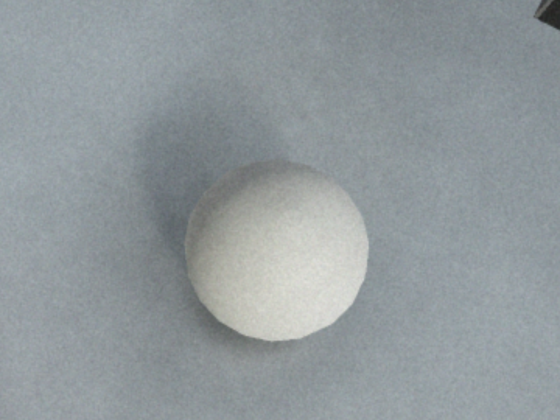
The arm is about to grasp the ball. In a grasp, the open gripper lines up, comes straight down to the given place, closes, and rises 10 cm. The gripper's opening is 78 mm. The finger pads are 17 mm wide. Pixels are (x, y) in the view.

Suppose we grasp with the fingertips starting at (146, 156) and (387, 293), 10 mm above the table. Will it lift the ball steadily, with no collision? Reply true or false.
true
